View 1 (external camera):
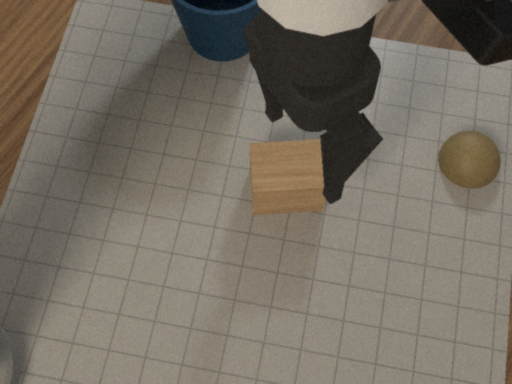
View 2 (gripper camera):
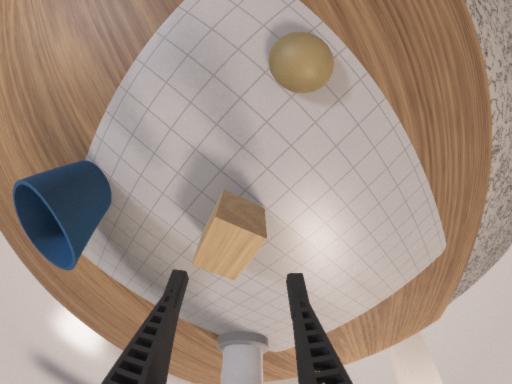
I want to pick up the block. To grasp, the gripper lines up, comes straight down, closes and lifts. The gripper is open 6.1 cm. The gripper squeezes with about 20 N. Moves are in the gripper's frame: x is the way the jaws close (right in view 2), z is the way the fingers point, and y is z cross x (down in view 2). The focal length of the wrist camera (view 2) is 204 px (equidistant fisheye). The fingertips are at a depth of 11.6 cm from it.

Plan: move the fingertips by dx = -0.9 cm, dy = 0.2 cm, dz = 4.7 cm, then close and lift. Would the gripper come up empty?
No.
